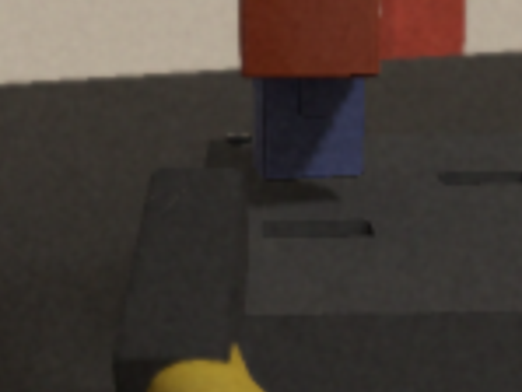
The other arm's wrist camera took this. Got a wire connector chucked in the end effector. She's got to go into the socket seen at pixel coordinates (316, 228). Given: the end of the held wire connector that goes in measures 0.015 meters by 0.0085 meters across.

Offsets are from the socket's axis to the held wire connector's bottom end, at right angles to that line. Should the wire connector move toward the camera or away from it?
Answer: toward

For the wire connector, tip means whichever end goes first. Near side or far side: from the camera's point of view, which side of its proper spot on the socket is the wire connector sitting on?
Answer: Far side

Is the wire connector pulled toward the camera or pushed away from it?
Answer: pushed

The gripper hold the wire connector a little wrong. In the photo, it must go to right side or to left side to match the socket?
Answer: Right side

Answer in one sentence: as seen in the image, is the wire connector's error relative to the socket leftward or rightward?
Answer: Its error is leftward.

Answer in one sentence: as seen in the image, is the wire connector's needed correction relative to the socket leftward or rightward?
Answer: Its needed correction is rightward.
